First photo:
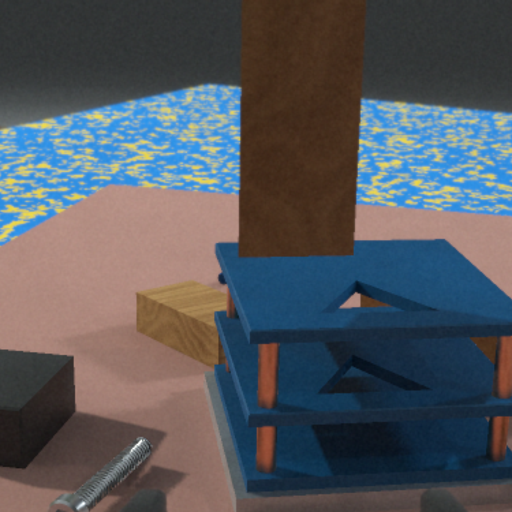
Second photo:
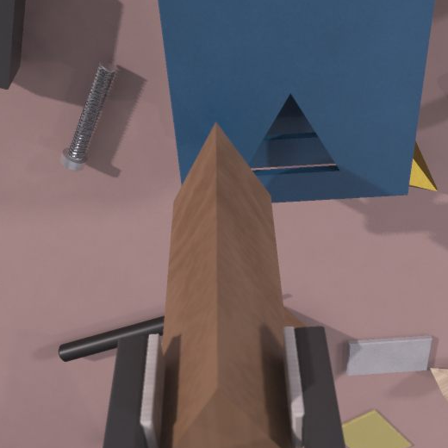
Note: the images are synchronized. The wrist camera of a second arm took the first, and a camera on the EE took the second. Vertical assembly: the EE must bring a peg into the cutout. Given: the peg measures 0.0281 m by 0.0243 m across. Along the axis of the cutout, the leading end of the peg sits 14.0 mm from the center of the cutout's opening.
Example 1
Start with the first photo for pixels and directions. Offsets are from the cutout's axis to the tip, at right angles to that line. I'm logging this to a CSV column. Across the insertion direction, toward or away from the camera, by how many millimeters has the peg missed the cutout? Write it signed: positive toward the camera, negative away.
3.3
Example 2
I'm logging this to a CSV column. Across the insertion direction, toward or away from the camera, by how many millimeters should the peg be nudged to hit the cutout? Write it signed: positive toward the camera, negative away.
-3.3
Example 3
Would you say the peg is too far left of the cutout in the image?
Yes
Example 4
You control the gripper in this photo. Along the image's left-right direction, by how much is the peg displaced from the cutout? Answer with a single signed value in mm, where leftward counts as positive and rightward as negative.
+20.7 mm
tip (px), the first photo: [290, 247]
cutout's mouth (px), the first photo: [371, 300]
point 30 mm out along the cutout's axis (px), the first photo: [378, 184]
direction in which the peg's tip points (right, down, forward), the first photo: [-0.03, 0.94, 0.34]
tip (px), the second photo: [220, 174]
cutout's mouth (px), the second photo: [290, 148]
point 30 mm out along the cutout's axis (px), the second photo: [300, 206]
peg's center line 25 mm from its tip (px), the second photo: [220, 227]
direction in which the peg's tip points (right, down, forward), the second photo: [-0.03, -0.66, 0.75]
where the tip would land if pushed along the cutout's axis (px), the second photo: [219, 149]
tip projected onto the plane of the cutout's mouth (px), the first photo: [289, 301]
